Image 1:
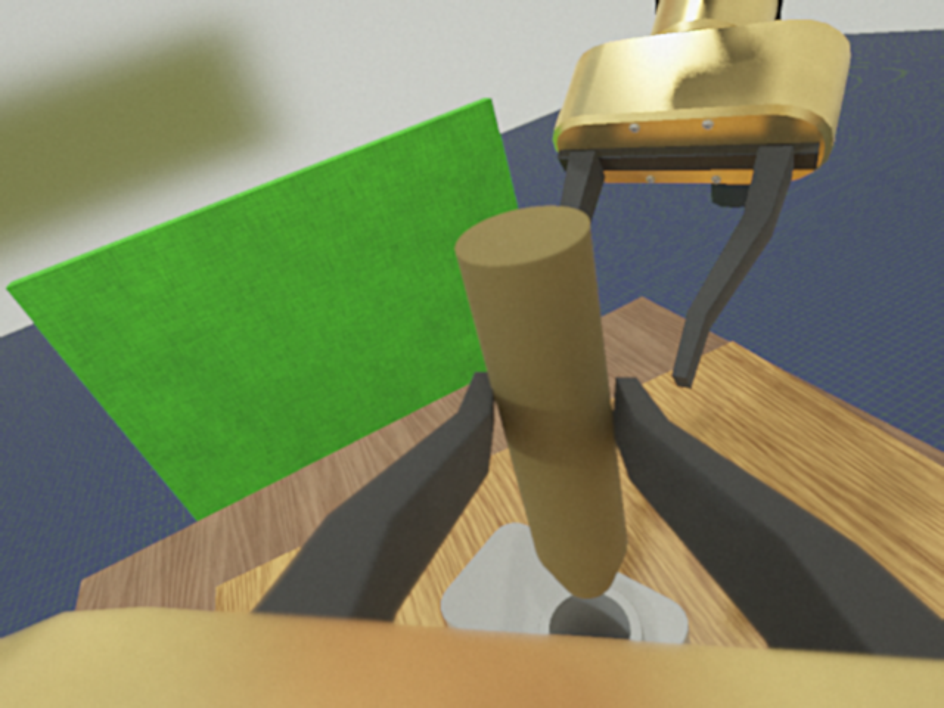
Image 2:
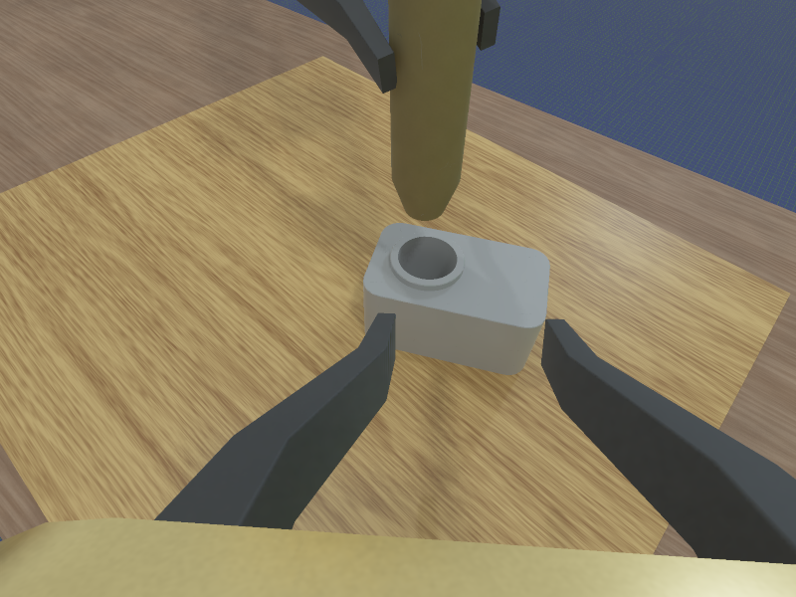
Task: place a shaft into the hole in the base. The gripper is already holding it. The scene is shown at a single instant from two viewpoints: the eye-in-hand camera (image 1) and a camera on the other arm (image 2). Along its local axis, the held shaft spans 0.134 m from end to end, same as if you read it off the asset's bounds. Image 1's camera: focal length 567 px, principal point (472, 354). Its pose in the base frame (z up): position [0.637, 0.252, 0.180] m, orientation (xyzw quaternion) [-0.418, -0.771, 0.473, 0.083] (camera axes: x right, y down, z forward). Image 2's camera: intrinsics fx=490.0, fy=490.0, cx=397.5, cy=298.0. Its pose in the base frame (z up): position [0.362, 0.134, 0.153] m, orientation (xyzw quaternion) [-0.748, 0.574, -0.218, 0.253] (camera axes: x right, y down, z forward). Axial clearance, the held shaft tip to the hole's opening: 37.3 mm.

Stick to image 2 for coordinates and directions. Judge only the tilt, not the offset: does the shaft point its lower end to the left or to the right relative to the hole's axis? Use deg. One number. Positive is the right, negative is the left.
+2

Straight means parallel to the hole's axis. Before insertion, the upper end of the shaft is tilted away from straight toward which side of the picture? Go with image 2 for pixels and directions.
Left

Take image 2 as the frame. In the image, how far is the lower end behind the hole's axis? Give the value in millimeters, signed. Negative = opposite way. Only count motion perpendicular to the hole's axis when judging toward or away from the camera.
-2.2

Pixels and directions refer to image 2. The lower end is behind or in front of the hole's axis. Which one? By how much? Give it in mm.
2.2 mm in front

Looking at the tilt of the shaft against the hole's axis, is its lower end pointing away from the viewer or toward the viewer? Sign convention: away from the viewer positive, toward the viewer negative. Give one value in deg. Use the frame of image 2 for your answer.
+1
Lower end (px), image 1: (586, 573)
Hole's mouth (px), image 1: (588, 629)
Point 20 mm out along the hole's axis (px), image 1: (580, 601)
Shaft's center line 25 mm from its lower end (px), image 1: (578, 529)
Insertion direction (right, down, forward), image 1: [0.27, 0.80, 0.54]
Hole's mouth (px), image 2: (427, 257)
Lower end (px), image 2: (424, 207)
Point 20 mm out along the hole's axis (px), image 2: (430, 230)
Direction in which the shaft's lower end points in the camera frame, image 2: [0.00, 0.61, 0.79]
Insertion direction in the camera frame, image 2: [-0.03, 0.63, 0.78]
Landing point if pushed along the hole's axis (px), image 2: (419, 259)
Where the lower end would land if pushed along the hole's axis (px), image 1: (601, 628)

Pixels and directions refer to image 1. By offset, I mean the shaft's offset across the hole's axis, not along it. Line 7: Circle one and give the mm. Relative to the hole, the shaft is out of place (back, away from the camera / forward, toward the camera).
Forward, toward the camera, 1.0 mm

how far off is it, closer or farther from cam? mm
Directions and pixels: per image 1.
closer, 1.0 mm
